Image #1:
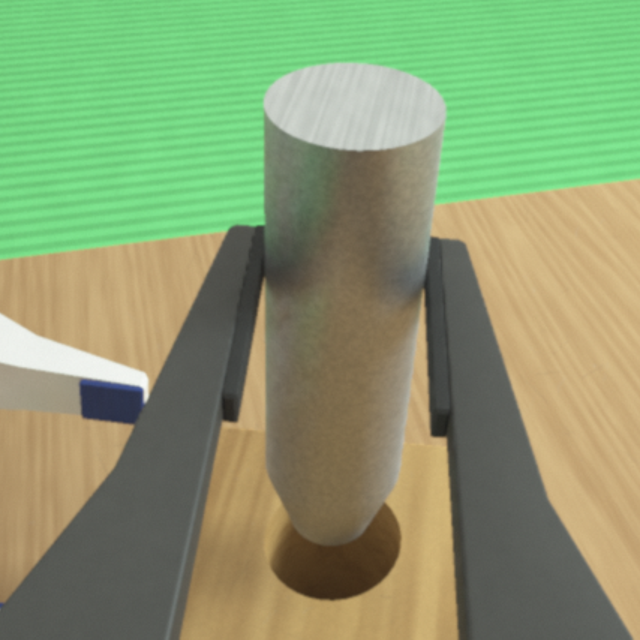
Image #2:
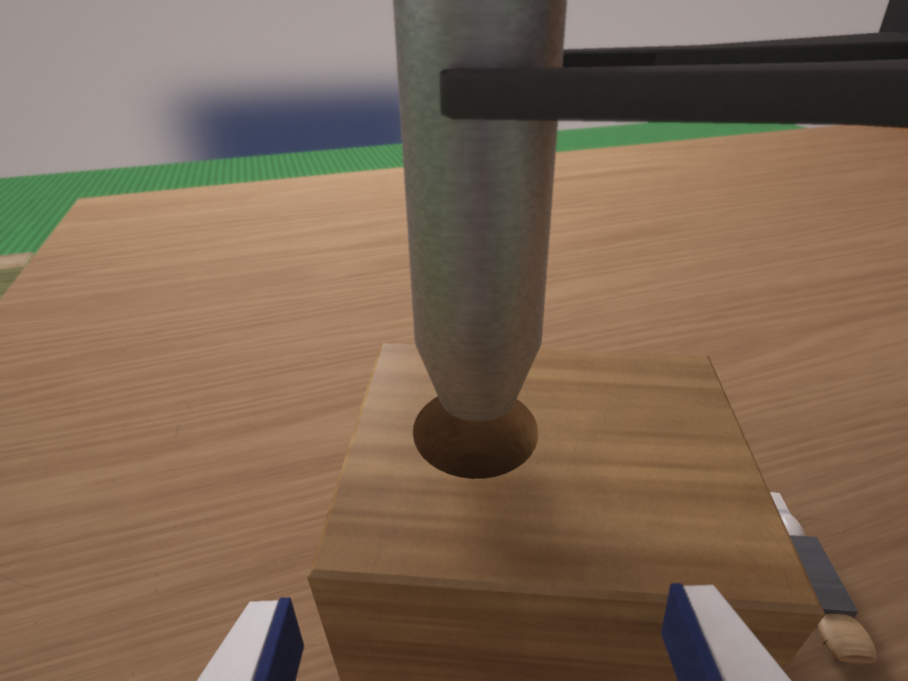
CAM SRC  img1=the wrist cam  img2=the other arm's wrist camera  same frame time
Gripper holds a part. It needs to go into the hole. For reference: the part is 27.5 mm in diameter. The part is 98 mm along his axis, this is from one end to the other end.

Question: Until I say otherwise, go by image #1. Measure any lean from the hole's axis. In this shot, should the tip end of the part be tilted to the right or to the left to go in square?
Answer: It should be tilted to the right.
